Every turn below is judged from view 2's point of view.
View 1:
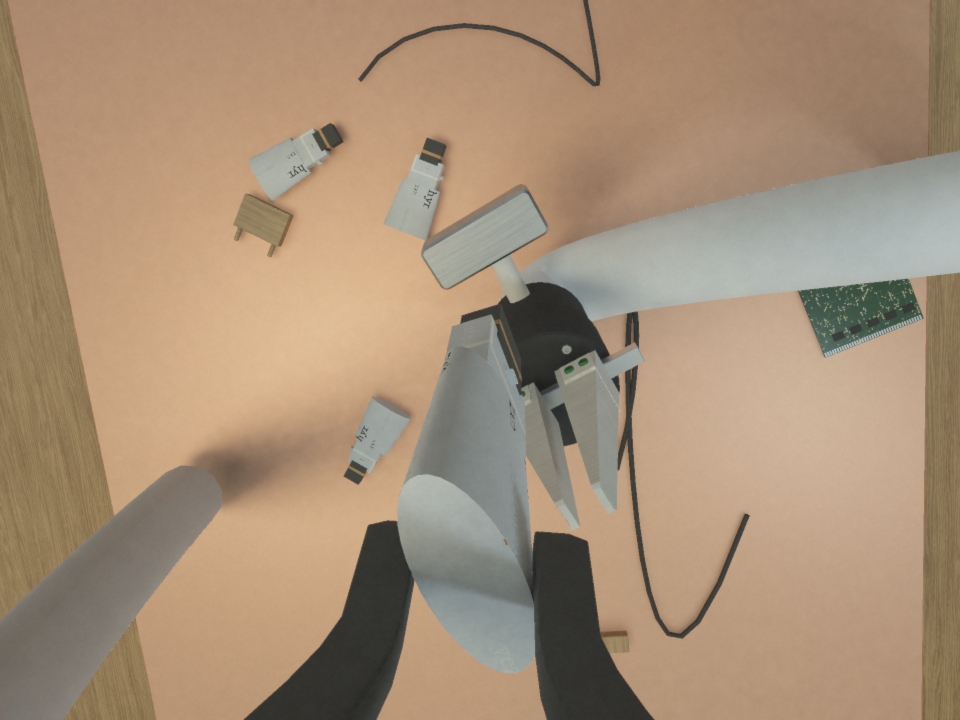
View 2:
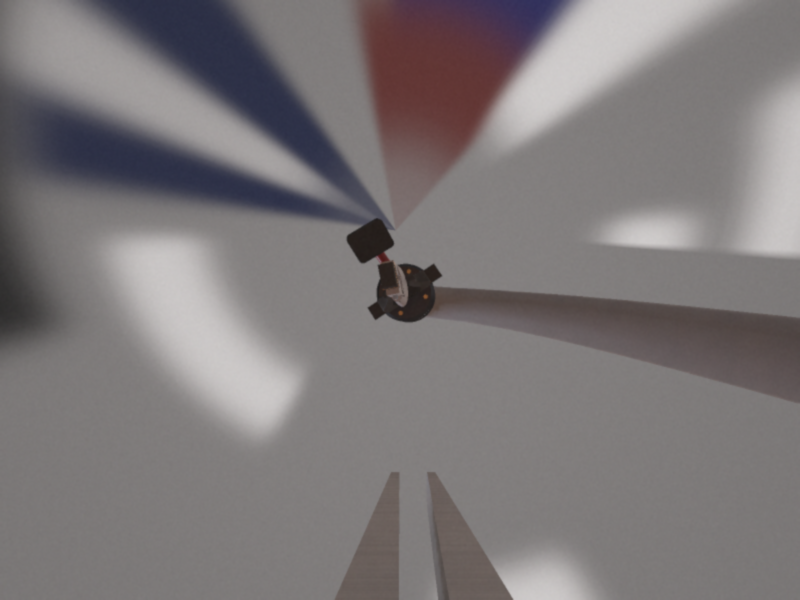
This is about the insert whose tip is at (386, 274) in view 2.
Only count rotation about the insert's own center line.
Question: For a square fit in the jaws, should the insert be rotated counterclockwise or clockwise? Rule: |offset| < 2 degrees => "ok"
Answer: Counterclockwise
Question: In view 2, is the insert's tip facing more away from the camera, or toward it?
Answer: Toward
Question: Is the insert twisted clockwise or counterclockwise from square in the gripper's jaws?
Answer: Clockwise
